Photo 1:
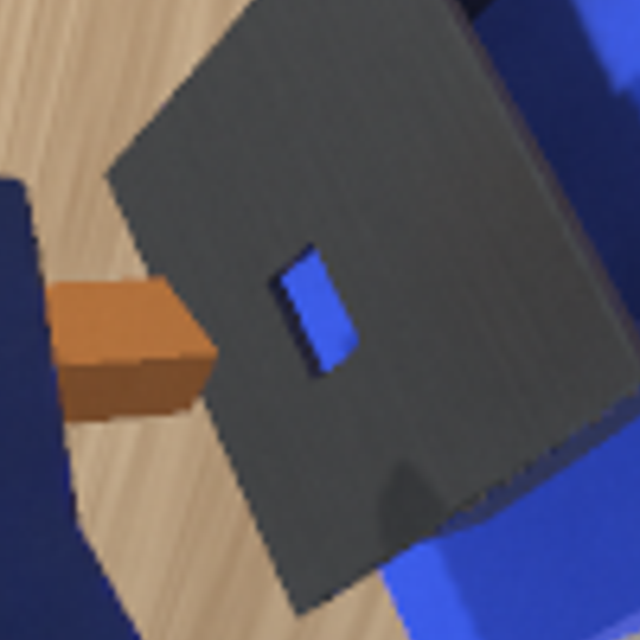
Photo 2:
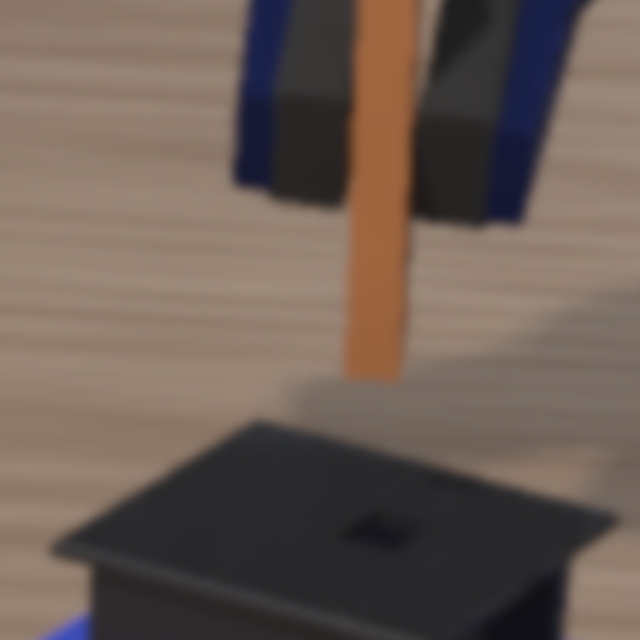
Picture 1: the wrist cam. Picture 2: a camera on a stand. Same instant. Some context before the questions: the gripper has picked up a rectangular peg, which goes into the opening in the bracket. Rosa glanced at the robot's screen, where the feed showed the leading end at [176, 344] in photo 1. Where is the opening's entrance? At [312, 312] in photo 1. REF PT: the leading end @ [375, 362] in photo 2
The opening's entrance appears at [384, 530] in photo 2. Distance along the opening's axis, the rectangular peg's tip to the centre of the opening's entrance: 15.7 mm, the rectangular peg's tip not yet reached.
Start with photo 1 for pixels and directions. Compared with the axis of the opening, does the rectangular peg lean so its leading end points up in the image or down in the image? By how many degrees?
5.0° down
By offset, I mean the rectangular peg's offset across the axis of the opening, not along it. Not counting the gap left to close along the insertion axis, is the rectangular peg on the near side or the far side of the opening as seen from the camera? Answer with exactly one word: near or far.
near
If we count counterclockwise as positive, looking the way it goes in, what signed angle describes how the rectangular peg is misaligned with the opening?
21.8°
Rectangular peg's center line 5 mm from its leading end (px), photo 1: [113, 349]
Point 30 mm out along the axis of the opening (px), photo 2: [411, 232]
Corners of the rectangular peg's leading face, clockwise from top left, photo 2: [352, 343], [406, 347], [398, 382], [343, 377]
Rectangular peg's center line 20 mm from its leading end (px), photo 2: [383, 167]
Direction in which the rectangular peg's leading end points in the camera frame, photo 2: [-0.02, 0.84, 0.54]
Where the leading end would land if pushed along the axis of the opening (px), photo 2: [361, 515]
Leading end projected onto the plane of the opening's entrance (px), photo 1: [348, 310]
